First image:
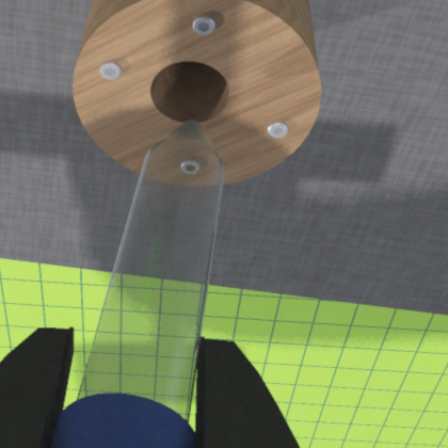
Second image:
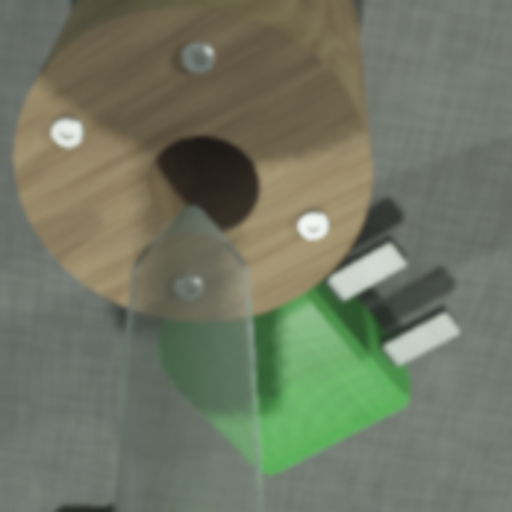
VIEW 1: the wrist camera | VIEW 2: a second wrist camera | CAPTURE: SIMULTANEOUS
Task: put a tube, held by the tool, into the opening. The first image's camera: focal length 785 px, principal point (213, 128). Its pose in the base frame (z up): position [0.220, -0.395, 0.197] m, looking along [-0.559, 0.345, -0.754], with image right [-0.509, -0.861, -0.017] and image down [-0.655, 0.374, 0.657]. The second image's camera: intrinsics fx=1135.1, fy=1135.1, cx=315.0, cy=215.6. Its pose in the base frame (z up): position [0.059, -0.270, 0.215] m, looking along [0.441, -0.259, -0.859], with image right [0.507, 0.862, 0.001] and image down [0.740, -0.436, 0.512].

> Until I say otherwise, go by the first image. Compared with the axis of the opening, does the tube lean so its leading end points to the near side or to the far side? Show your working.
If it were straight, the tube would be seen about 41° from end-on
It's seen about 36° from end-on
Its rear end leans 41 - 36 = 5° to the near side, so its leading end points to the far side
Final answer: Far side
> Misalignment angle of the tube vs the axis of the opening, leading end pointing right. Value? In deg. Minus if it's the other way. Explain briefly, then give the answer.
Leading end at (192, 127)
50 mm back along its center line: (156, 298)
If it were straight, that would be at (182, 317)
The difference has a component of 26.5 px left
At about 5.86 px/mm, that's 26.5 / 5.86 = 4.5 mm
Its rear end leans asin(4.5 / 50) = 5° that way, so its leading end points right
Final answer: 5
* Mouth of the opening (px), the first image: (189, 93)
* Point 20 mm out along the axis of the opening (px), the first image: (186, 152)
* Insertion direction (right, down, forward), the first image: [0.02, -0.66, 0.75]
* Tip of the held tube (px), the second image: (190, 216)
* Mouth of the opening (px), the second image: (204, 186)
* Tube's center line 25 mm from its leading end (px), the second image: (190, 326)
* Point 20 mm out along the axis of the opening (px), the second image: (192, 252)
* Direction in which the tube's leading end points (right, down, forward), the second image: [-0.08, -0.59, 0.80]
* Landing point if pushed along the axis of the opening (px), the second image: (197, 181)
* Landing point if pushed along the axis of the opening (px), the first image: (194, 96)
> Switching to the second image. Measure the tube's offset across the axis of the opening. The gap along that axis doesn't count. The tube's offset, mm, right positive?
-1.2 mm
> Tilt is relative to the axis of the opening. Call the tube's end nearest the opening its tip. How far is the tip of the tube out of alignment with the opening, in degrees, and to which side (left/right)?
6 degrees, left
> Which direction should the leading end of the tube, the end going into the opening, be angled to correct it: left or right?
right
